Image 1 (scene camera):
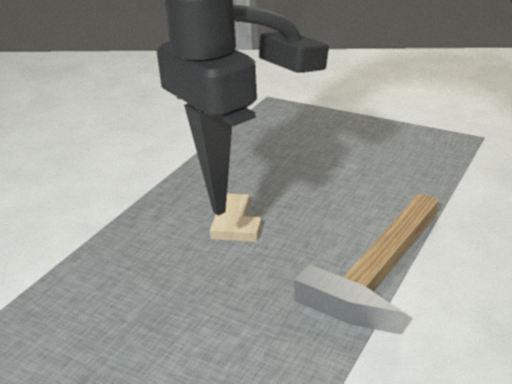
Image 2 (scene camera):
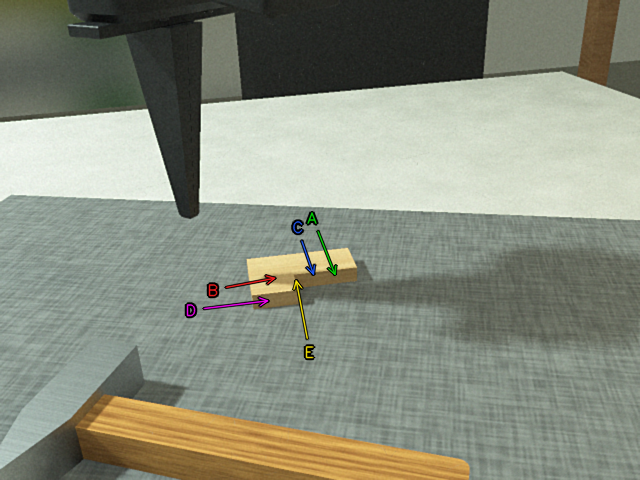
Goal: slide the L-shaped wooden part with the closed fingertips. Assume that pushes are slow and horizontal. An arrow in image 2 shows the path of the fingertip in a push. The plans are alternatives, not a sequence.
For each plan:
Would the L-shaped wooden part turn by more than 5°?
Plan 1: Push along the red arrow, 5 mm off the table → No.
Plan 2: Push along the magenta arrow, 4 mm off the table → Yes.
